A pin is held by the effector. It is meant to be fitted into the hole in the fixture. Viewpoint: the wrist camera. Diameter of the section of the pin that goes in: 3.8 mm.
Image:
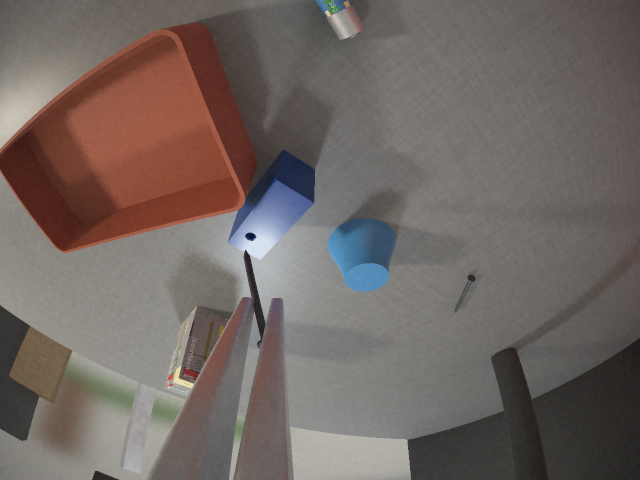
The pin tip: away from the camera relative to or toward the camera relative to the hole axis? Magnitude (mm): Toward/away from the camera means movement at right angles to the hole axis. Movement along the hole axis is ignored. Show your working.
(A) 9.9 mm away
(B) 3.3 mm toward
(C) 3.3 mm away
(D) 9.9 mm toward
Tip at [245, 249], hole at [250, 236]
Gap along the axis ≈ 14.6 mm
Pushed straight in, it lands at [249, 232]
Its miss has a component of 3.9 px toward the camera
Scale that way ≈ 1.19 px/mm
Offset = 3.9 / 1.19 = 3.3 mm
Answer: B

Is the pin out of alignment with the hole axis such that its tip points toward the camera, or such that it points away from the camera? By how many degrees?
Away, 6 degrees

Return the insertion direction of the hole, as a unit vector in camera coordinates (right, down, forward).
[0.00, -0.69, 0.72]

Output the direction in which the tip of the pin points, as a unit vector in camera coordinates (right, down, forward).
[-0.31, -0.65, 0.69]

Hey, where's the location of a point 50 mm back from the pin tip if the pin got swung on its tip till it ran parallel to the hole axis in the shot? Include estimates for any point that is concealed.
[228, 327]

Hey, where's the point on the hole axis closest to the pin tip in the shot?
[246, 254]

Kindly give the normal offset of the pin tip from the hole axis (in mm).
3.5 mm
